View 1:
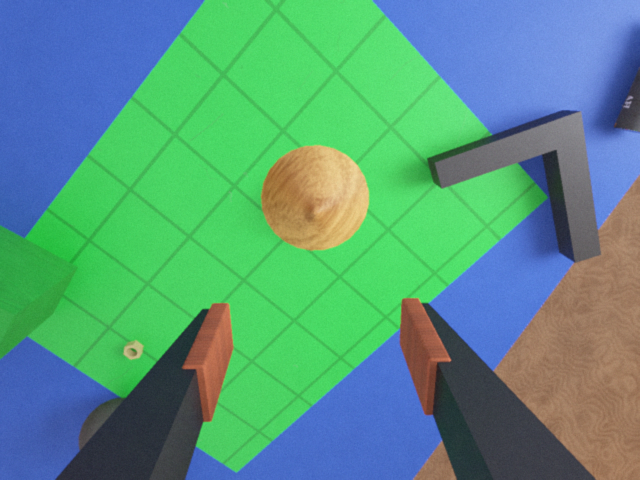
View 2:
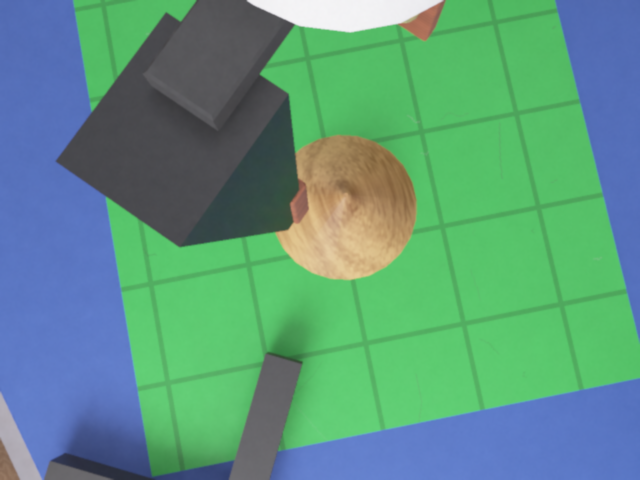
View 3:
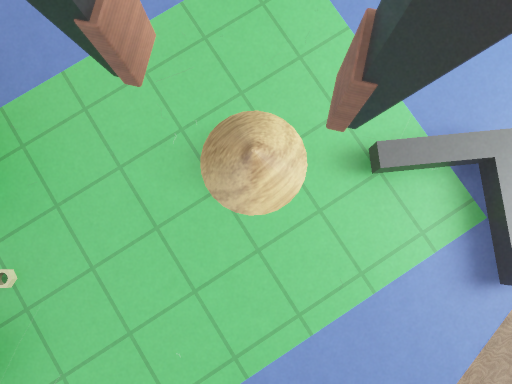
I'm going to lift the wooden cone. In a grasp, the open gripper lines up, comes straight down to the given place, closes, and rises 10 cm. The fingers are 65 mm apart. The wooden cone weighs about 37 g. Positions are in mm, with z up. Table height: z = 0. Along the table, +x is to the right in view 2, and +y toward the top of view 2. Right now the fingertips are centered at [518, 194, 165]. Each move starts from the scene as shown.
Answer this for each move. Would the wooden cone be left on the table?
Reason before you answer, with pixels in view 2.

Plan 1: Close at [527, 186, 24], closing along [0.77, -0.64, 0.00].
Open fingertips: [303, 164] and [400, 243]
Their height above the table: 24 mm
Way in: clear.
The fingers overlap it by 11 mm from their tips.
They meet a corner or a slope.
That's too steep for friction to hold.
Answer: Yes.

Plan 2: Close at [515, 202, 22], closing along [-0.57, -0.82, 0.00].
Open fingertips: [293, 226] and [363, 125]
Their height above the table: 22 mm
Way in: clear.
The fingers overlap it by 10 mm from their tips.
They meet a corner or a slope.
That's too steep for friction to hold.
Answer: Yes.
